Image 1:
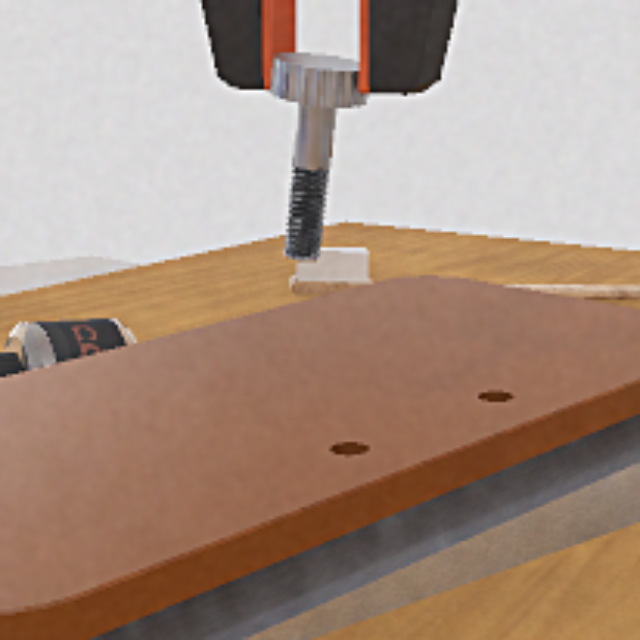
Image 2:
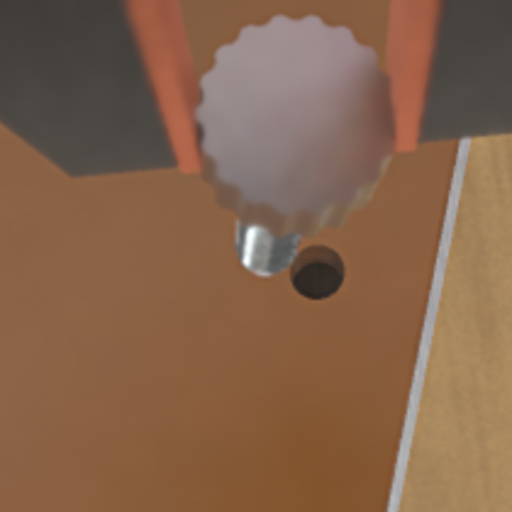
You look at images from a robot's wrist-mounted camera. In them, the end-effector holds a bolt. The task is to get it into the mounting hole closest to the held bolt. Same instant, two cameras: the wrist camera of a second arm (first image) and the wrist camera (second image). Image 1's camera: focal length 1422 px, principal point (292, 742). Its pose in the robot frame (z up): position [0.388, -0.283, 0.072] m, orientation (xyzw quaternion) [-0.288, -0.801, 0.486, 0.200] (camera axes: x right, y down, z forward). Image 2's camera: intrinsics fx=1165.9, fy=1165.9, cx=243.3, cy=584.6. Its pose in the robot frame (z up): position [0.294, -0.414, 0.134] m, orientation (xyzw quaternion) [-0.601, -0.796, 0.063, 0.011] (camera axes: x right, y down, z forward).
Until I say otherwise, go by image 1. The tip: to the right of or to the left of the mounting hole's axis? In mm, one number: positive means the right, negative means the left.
-6
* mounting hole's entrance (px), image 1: (349, 448)
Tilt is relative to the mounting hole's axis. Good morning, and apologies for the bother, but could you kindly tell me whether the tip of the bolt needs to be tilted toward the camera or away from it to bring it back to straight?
Toward
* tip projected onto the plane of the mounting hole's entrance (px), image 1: (304, 456)
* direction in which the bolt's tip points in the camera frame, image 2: [-0.06, 0.04, 1.00]
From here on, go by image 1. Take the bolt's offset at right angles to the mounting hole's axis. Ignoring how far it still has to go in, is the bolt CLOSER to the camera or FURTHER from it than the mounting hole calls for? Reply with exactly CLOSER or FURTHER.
CLOSER
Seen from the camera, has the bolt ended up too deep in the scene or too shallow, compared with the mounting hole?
Too shallow
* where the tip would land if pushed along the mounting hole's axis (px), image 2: (280, 331)
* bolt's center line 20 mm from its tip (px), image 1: (319, 90)
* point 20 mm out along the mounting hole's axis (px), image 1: (349, 305)
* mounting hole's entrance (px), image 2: (317, 272)
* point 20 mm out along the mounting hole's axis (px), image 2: (314, 201)
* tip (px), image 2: (265, 246)
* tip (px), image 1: (301, 256)
